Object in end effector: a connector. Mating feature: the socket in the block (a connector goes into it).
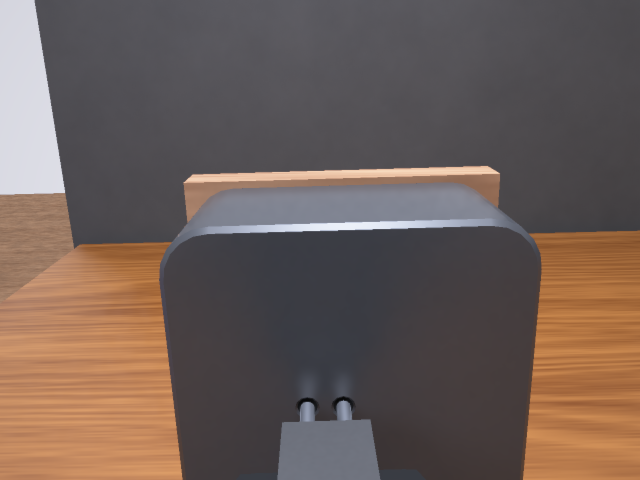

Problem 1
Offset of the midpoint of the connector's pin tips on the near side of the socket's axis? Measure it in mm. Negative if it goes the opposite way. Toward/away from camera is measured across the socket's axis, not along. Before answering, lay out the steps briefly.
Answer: Tip at [325, 407], socket at [325, 407]
Gap along the axis ≈ 0.2 mm
Pushed straight in, it lands at [325, 406]
Its miss has a component of 0.6 px to the near side
Scale that way ≈ 6.18 px/mm
Offset = 0.6 / 6.18 = 0.1 mm
=> 0.1

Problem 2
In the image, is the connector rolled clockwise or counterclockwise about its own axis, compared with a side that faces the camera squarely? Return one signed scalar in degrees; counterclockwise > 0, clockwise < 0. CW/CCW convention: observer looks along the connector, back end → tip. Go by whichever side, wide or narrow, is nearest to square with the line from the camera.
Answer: -1
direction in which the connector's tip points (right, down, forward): [-0.01, -0.29, 0.96]
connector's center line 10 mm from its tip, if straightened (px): [326, 453]
